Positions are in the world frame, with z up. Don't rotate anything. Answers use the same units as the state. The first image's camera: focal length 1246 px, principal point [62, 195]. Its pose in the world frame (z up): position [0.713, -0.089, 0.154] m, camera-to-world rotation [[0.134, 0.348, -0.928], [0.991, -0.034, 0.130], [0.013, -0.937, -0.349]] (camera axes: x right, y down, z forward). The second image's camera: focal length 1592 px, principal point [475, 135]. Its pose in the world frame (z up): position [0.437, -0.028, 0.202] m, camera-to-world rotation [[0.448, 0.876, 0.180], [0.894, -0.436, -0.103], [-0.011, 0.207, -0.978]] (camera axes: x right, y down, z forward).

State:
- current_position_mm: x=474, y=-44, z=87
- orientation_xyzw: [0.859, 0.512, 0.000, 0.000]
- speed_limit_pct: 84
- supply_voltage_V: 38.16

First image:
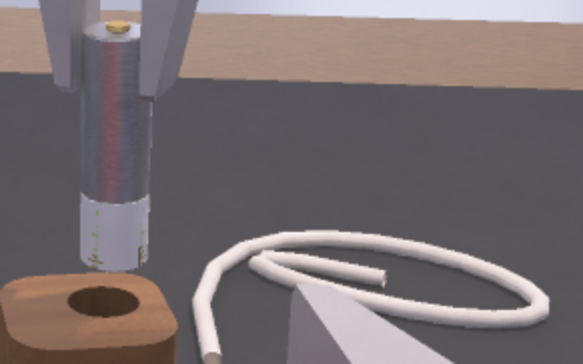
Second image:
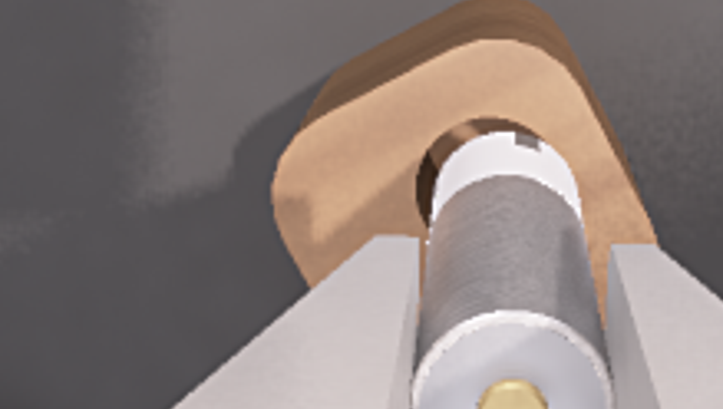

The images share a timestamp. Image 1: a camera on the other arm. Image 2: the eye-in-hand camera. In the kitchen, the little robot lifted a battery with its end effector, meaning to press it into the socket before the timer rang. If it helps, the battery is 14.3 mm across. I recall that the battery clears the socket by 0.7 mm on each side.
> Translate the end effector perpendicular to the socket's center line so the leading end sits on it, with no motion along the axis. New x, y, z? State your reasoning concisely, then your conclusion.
Now at x=474, y=-44, z=87
Move by x=0, y=-2, z=0
x: 474 + 0 = 474
y: -44 - 2 = -46
z: 87 + 0 = 87
Final answer: x=474, y=-46, z=87
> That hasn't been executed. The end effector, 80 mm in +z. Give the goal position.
x=474, y=-44, z=167
